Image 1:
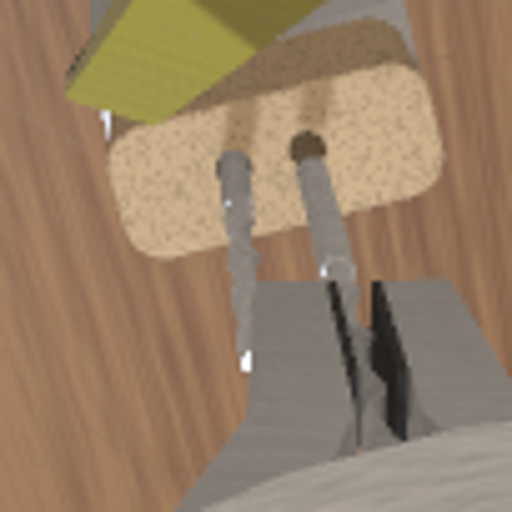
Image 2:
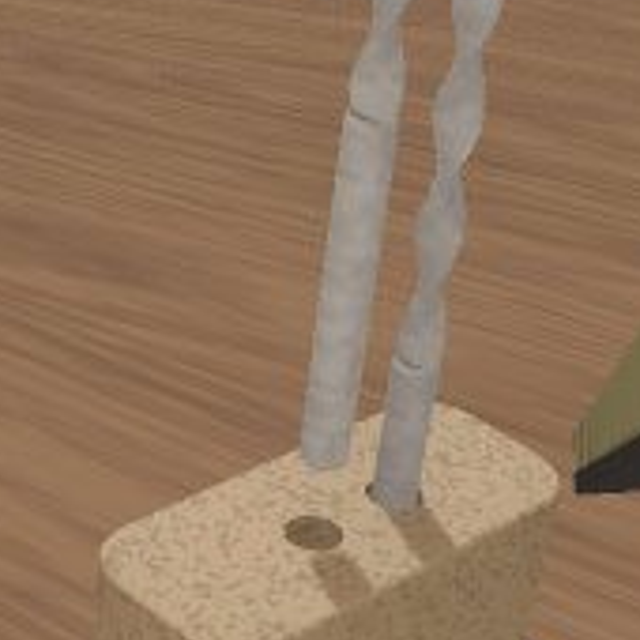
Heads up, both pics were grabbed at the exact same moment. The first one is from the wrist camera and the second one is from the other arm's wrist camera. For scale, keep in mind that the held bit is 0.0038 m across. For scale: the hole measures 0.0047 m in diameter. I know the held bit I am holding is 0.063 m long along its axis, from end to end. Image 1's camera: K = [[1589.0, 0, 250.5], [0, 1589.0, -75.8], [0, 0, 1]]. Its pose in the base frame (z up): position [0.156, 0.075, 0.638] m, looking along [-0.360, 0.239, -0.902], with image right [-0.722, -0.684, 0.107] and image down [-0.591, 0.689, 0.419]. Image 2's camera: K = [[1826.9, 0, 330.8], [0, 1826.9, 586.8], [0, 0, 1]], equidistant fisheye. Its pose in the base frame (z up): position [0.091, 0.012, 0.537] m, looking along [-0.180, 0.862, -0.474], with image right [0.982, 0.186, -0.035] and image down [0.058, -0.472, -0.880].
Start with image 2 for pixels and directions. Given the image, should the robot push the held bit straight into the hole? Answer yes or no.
Yes. It's lined up and straight, so slide it straight in.
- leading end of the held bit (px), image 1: (312, 170)
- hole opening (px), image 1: (307, 149)
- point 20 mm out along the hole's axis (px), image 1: (323, 214)
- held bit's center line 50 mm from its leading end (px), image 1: (364, 381)
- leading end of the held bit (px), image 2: (323, 459)
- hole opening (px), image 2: (313, 533)
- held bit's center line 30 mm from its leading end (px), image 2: (375, 91)
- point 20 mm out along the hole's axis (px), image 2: (345, 307)
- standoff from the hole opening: 6.8 mm
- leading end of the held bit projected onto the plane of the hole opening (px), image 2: (313, 532)
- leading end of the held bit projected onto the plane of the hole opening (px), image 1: (306, 150)
